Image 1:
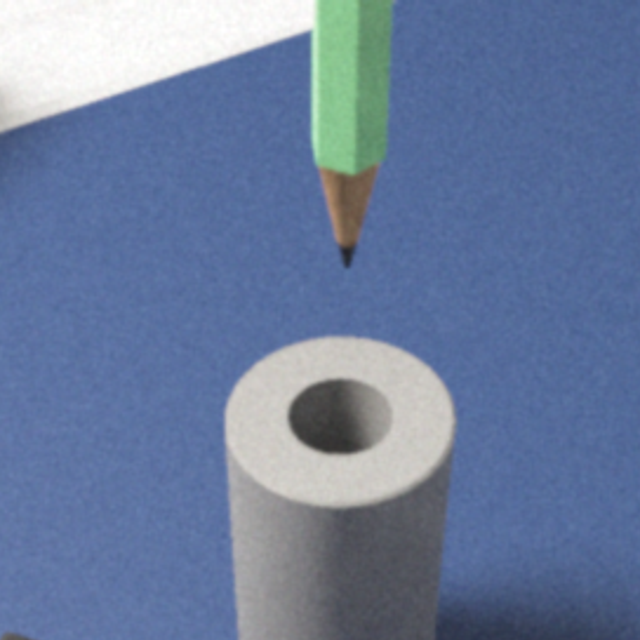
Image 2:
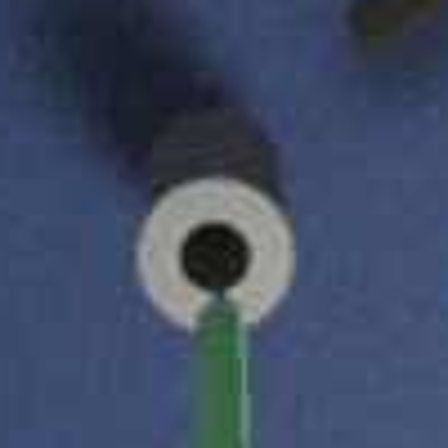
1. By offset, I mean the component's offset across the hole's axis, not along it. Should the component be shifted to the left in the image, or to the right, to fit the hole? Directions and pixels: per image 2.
It should be shifted to the left.
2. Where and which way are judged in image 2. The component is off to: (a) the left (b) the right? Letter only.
b
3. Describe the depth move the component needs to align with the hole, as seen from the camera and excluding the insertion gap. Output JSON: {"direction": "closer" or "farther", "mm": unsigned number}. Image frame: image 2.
{"direction": "farther", "mm": 1}
